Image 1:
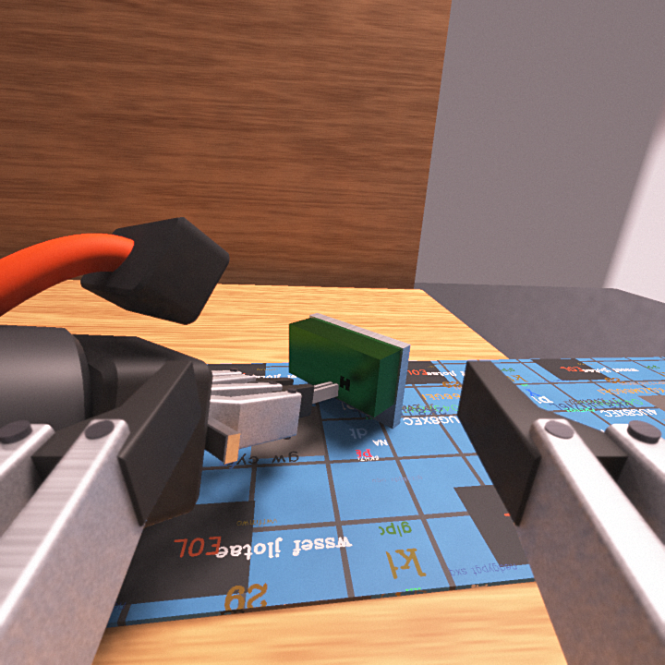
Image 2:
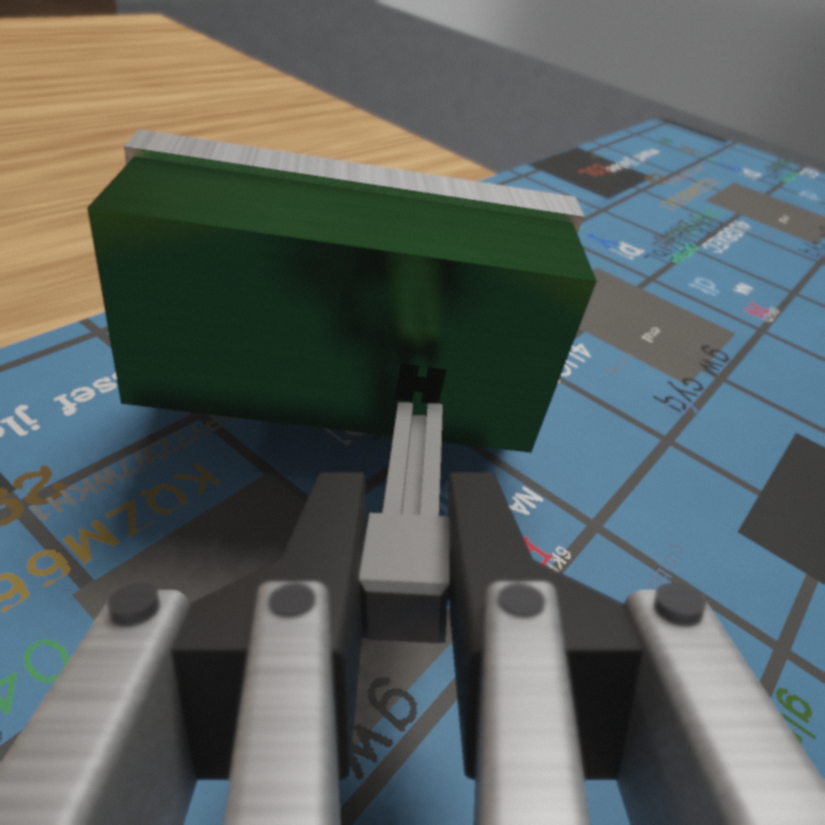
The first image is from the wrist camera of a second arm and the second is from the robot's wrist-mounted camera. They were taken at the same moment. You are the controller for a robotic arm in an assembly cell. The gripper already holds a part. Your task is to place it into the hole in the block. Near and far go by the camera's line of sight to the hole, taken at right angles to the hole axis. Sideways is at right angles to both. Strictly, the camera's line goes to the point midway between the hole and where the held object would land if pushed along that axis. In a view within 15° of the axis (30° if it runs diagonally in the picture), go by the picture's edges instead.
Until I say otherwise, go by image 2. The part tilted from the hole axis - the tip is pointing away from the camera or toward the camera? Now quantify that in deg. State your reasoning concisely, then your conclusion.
If it were straight, the part would be seen about 41° from end-on
It's seen about 33° from end-on
Its rear end leans 41 - 33 = 8° toward the camera, so its tip points away from the camera
Final answer: away, 8°

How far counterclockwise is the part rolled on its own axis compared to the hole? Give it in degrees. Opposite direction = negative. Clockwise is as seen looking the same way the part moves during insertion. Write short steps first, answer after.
Across its tip, its midline runs from (398, 420) to (441, 422)
Matched to the hole, that would run from (398, 418) to (441, 425)
So it's rolled about 9° counterclockwise
Final answer: 9

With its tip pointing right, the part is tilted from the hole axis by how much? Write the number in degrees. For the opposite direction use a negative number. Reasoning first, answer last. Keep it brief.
Tip at (420, 421)
30 mm back along its center line: (410, 535)
If it were straight, that would be at (420, 554)
The difference has a component of 9.9 px left
At about 6.79 px/mm, that's 9.9 / 6.79 = 1.5 mm
Its rear end leans asin(1.5 / 30) = 3° that way, so its tip points right
Final answer: 3

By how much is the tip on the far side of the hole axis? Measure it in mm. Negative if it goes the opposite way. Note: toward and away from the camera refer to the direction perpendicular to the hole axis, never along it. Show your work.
Image 2: tip at (420, 421), hole at (420, 384)
Image 1: tip at (334, 388), hole at (344, 383)
Let g be the gap along the axis, d the offset away from image 2's camera, and s the offset to the right in image 2
s ≈ 0.0 mm
In image 2 it looks 6.8 mm out along the axis: 0.62 g + 0.79 d = 6.8
In image 1 it looks 0.0 mm across the axis (down is positive): 0.85 d + 0.53 s = 0.0
Solving: g = 11.0 mm, d = 0.0 mm
Final answer: 0.0
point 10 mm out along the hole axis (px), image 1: (335, 388)
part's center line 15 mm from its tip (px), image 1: (317, 393)
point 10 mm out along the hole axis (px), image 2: (420, 418)
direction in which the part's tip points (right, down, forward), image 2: [0.06, -0.54, 0.84]
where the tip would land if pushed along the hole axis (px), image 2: (419, 384)
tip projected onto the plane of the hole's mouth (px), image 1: (344, 383)

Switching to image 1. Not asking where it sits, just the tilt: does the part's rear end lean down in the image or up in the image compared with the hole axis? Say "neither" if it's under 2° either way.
up

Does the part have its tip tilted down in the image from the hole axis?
yes
